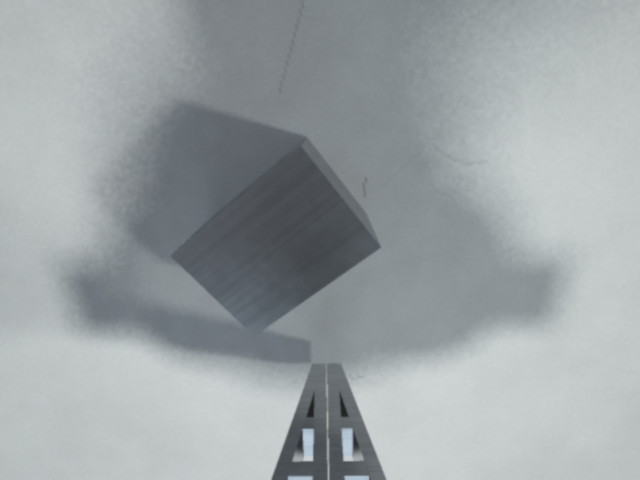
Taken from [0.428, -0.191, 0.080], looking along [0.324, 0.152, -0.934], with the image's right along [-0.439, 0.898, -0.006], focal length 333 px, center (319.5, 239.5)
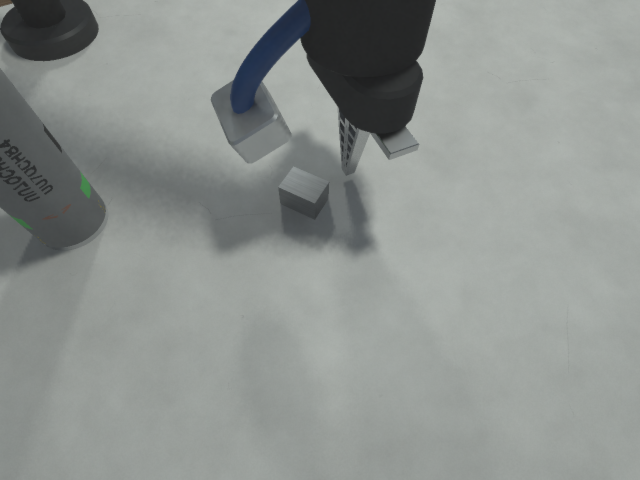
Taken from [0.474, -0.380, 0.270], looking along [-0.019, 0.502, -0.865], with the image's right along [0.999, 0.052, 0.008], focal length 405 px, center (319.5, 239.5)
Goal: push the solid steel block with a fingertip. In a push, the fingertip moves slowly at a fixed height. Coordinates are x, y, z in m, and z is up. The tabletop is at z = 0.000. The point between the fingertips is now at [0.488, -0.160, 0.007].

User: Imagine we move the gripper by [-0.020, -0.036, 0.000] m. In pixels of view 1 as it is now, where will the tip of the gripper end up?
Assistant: [229, 262]

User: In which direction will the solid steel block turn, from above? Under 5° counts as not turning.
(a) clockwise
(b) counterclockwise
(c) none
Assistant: a
